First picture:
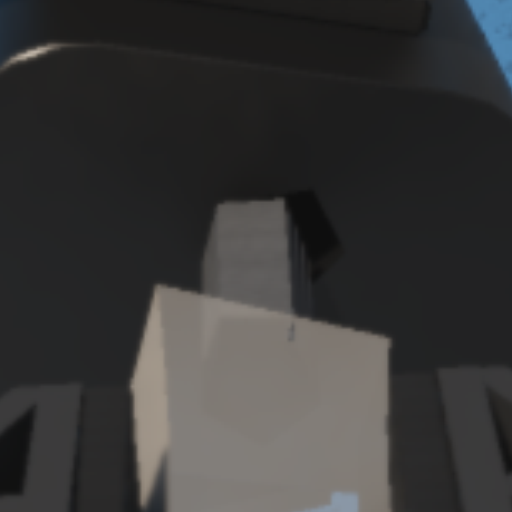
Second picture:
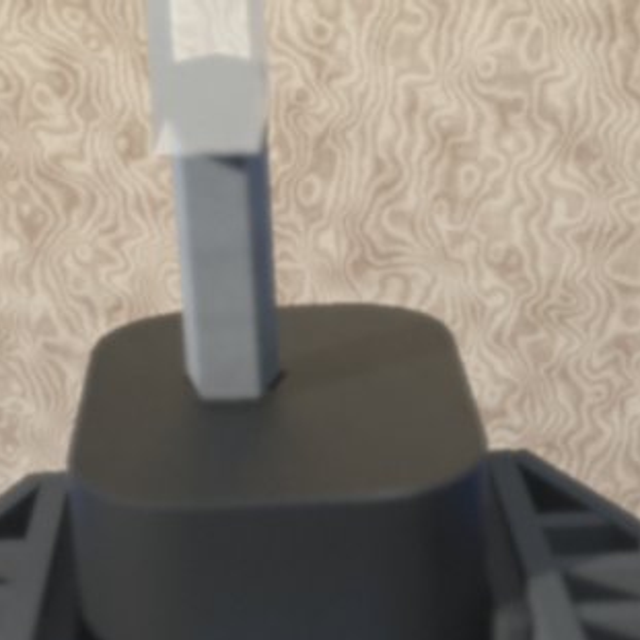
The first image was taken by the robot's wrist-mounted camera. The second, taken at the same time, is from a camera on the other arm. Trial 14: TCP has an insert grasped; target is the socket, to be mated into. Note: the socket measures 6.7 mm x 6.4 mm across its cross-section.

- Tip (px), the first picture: [253, 242]
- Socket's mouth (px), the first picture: [281, 244]
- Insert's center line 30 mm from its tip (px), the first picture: [264, 491]
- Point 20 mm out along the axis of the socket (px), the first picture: [324, 405]
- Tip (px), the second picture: [233, 381]
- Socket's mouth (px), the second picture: [235, 380]
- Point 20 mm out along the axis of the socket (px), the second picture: [215, 49]
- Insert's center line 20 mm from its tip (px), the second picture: [210, 51]
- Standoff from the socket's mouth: 1 mm
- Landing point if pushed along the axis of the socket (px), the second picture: [233, 389]
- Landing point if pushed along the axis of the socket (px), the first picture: [252, 238]

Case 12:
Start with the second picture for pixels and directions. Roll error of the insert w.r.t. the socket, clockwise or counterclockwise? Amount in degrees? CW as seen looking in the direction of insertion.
Clockwise, 5°

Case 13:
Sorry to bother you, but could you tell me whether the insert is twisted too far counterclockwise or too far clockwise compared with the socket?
Clockwise

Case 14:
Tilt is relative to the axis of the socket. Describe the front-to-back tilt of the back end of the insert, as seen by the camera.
Leaning toward the camera

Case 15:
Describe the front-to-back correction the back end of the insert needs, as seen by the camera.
Leaning away from the camera

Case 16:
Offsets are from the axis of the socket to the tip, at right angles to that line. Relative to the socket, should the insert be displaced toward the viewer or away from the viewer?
Away from the viewer

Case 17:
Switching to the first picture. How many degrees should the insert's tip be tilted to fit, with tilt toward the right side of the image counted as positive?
-4°

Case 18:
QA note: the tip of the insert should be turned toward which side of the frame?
Left

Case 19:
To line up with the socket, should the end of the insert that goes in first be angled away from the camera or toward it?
toward

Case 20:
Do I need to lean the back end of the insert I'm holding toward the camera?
No.
